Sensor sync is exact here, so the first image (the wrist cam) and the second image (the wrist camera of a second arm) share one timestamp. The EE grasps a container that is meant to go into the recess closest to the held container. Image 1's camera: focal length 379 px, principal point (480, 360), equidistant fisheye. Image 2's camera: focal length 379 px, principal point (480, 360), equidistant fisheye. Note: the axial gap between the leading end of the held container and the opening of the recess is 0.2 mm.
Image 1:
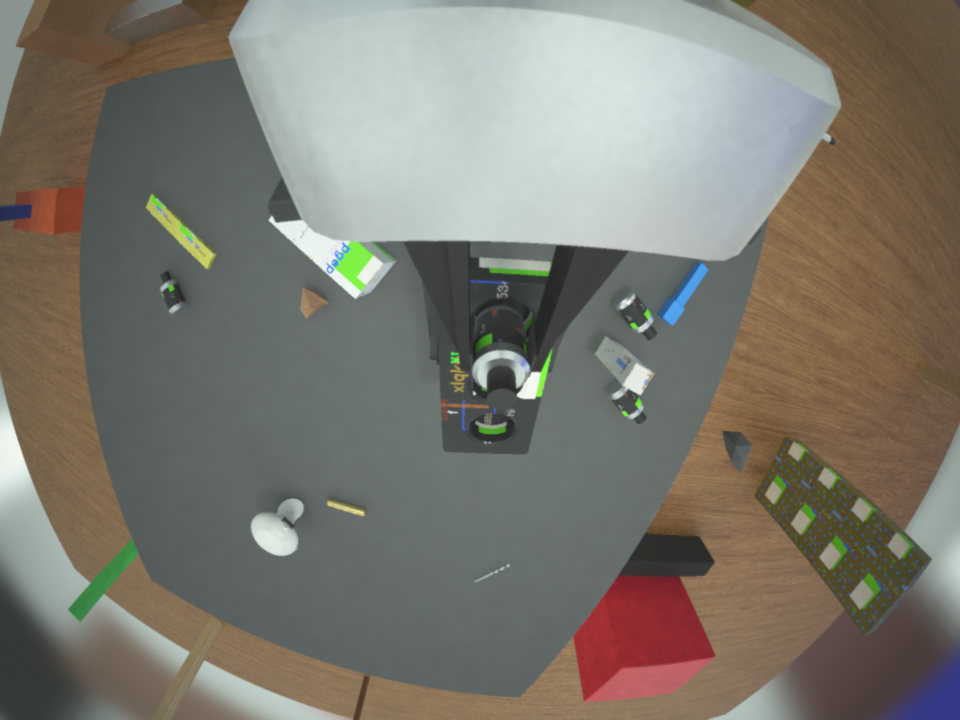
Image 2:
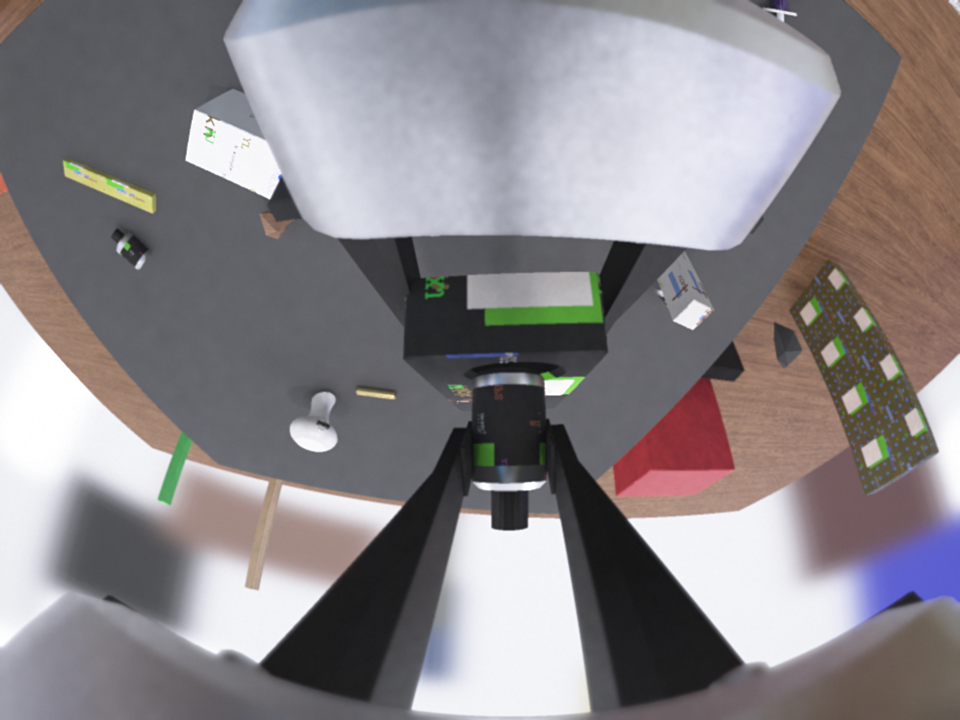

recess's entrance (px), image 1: (503, 326)
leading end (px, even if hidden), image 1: (499, 323)
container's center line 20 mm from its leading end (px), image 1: (500, 352)
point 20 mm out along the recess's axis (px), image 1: (505, 355)
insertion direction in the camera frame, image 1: [0.01, -0.66, 0.75]
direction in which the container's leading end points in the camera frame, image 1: [0.02, -0.66, 0.75]
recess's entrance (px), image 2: (515, 374)
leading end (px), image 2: (508, 373)
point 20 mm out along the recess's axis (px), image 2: (517, 439)
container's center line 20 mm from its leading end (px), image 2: (509, 440)
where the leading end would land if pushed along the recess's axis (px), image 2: (508, 373)
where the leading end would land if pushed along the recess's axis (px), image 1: (499, 323)
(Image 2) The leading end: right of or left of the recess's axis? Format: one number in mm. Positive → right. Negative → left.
-2.1
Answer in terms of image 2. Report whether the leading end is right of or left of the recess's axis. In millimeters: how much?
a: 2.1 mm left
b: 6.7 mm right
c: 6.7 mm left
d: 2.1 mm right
a
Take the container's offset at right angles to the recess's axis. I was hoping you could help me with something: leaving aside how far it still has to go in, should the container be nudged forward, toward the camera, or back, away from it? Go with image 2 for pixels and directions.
back
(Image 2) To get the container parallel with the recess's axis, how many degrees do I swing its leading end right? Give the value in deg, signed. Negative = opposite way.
-0.5
